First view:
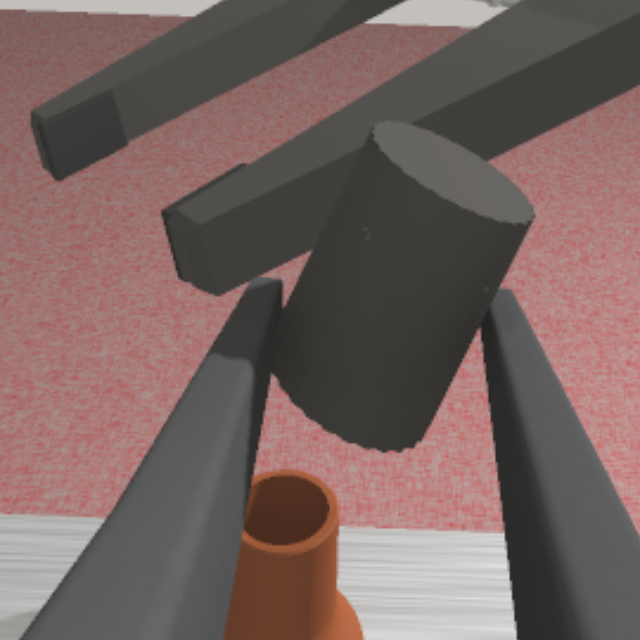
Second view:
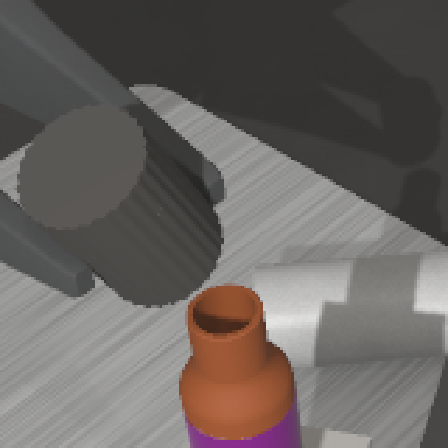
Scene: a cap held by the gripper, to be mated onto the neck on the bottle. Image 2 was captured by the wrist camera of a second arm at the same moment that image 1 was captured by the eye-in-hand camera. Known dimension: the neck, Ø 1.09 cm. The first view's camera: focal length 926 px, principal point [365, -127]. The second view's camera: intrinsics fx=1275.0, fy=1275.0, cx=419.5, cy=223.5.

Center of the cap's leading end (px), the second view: [164, 249]
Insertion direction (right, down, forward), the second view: [0.02, 0.74, 0.68]
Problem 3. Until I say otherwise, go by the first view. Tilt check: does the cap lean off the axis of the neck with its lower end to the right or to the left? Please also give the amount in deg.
Left, 24°
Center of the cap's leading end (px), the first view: [347, 381]
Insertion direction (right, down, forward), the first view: [-0.03, 1.00, 0.08]
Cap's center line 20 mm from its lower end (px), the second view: [91, 176]
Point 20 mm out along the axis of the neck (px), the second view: [205, 204]
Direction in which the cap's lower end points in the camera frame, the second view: [0.26, 0.45, 0.85]
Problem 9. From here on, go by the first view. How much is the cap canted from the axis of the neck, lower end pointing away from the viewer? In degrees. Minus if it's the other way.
0
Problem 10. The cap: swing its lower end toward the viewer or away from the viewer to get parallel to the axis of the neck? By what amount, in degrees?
0°
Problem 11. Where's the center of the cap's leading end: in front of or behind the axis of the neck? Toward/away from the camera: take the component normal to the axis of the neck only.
In front
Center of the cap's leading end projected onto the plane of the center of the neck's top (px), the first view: [343, 530]
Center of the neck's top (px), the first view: [283, 508]
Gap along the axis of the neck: 14.9 mm
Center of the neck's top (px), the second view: [224, 310]
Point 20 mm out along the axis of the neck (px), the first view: [287, 312]
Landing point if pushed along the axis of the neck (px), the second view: [181, 327]
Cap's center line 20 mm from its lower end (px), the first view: [440, 194]
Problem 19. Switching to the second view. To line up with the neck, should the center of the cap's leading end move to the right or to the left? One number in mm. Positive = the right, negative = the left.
+6.3
